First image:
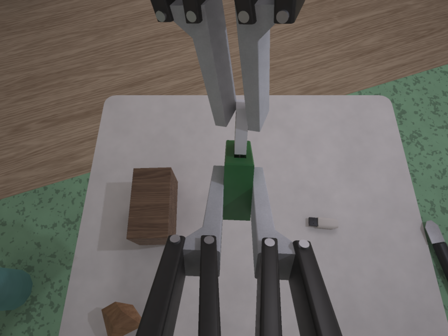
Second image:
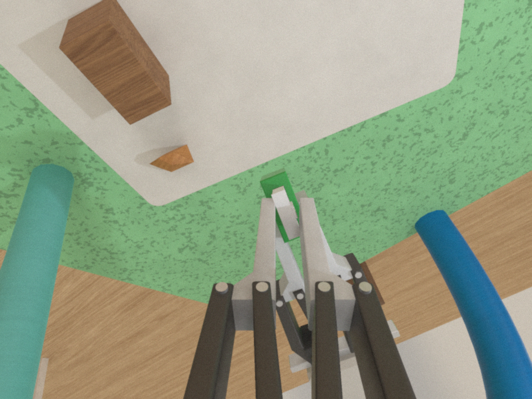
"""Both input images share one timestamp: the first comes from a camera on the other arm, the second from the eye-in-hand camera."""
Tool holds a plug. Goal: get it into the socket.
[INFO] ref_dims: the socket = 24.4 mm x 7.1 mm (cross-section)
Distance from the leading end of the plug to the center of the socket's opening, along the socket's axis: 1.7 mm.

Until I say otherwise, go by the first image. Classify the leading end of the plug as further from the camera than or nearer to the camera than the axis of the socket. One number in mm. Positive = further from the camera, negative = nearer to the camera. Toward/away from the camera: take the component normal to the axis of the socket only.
0.2
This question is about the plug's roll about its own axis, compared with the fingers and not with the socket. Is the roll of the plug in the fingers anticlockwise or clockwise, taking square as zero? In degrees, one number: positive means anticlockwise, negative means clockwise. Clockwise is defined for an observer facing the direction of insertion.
21.0
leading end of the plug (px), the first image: (239, 147)
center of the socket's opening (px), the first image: (239, 150)
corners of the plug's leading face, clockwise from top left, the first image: (234, 141), (244, 141), (246, 155), (234, 154)
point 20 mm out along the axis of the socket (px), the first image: (241, 118)
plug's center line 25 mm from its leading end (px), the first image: (242, 107)
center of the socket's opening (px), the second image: (285, 206)
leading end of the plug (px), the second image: (285, 206)
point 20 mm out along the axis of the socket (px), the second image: (286, 212)
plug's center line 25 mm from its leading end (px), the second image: (286, 214)
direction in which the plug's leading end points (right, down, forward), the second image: [0.03, -0.15, 0.99]
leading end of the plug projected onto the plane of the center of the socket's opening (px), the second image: (285, 206)
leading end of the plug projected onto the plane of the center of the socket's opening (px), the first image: (239, 150)
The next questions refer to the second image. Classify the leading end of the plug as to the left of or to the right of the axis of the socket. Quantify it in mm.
left, 0.1 mm
